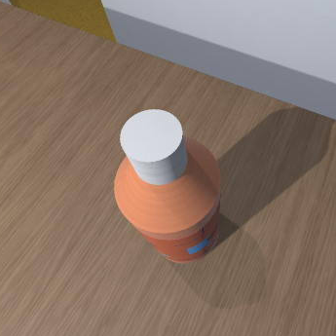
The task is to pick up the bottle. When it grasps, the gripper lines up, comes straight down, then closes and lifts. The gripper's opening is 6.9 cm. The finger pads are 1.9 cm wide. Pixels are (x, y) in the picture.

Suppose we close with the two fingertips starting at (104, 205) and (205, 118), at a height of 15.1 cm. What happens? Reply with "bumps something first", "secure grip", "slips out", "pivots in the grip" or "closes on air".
secure grip
